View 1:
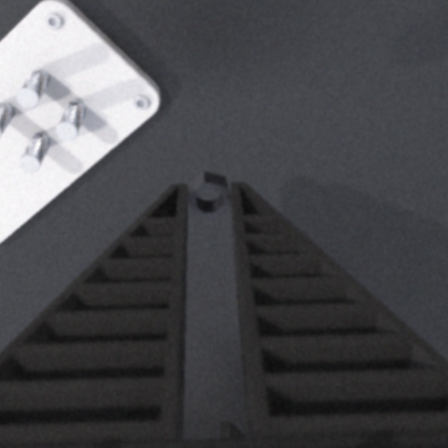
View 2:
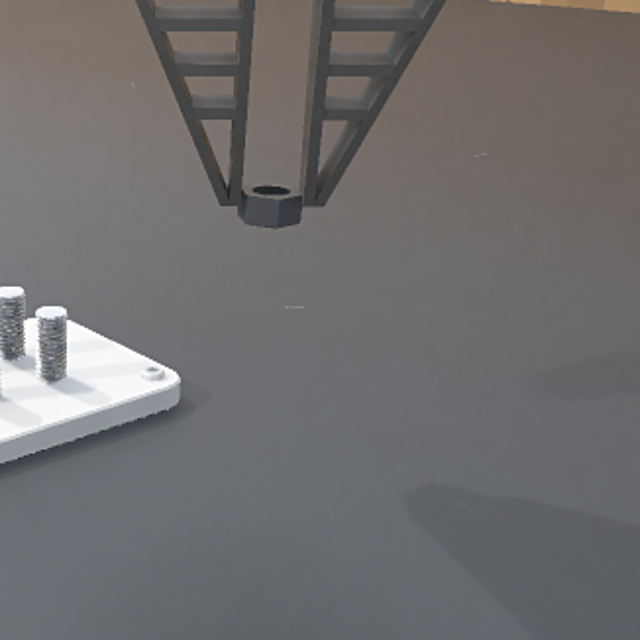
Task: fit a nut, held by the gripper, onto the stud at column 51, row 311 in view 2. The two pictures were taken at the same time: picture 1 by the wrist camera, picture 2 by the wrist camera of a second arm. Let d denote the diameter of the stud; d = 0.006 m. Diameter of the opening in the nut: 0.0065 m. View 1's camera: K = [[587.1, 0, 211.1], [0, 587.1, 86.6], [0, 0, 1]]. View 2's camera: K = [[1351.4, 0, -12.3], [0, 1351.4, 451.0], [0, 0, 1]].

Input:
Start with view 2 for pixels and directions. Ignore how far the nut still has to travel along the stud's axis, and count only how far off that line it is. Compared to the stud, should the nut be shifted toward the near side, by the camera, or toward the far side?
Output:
Toward the far side, 6 mm.
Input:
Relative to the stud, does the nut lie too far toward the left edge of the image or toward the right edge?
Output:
It lies too far toward the right edge.
